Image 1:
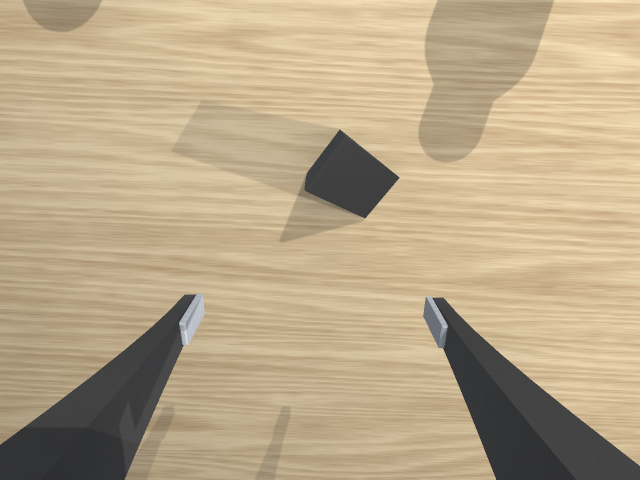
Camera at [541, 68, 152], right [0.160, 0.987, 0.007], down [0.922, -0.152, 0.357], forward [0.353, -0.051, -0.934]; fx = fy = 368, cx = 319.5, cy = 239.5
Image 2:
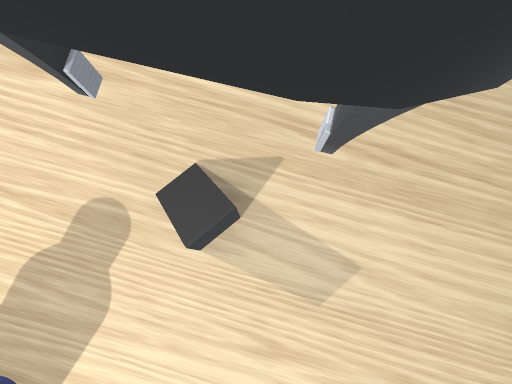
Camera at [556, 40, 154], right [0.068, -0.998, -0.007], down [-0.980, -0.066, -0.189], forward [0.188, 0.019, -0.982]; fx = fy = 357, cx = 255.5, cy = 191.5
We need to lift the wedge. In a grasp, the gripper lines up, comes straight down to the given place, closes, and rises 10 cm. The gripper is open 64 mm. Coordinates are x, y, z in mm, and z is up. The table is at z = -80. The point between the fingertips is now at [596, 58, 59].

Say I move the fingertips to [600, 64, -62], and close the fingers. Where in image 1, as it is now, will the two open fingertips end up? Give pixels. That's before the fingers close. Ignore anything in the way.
[274, 202] and [380, 204]

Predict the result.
It slips out of the fingers as they lift.

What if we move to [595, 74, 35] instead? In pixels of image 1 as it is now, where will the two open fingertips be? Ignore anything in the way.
[268, 258] and [451, 260]

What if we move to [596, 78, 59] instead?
[270, 293] and [492, 296]
